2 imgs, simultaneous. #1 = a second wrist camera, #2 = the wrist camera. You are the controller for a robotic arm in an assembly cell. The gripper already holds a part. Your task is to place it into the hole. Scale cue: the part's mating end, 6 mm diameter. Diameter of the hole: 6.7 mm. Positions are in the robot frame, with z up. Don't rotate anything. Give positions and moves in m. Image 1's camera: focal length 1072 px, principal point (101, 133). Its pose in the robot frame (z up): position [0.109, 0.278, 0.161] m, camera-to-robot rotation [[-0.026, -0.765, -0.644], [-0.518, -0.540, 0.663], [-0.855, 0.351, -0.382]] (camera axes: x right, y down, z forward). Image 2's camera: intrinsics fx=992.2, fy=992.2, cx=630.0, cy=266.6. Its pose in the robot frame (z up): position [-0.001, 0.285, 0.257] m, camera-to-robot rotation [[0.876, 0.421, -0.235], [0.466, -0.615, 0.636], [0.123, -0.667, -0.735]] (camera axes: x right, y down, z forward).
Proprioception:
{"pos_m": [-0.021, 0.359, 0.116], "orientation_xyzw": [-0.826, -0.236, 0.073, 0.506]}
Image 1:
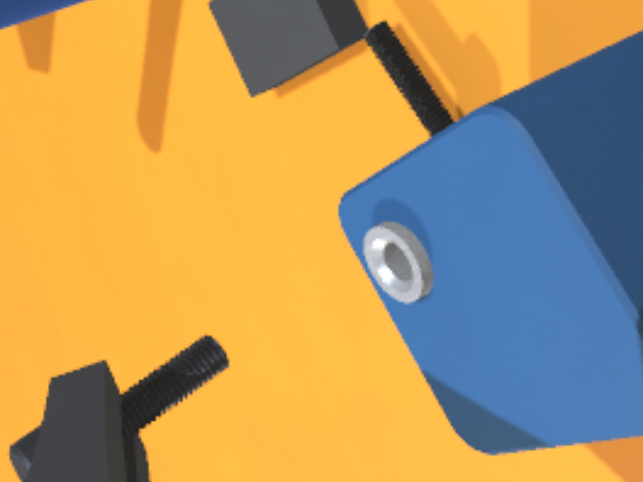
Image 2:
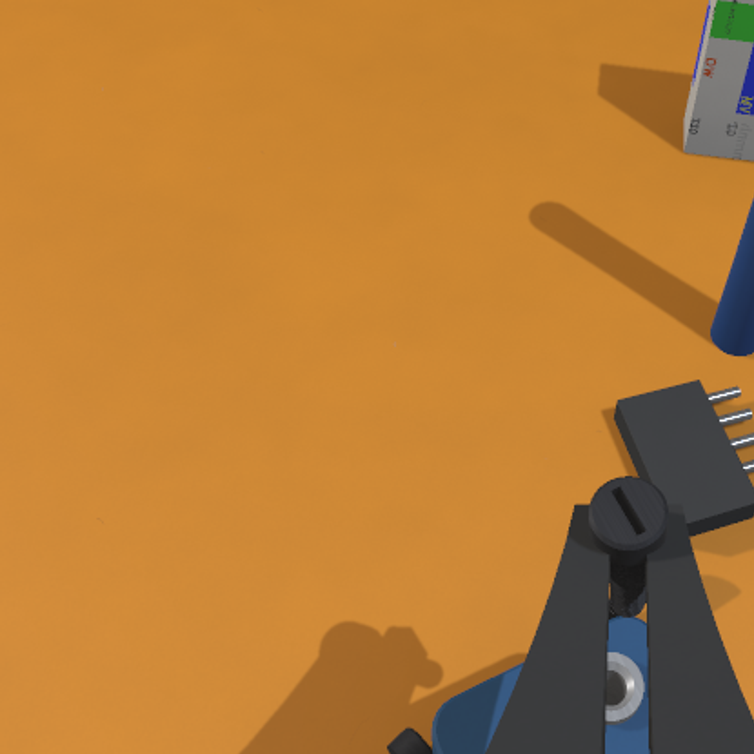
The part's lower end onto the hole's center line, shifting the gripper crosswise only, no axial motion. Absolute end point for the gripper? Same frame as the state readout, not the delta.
[-0.019, 0.357, 0.116]
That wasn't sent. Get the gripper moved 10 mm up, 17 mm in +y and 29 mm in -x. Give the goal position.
[-0.050, 0.376, 0.126]
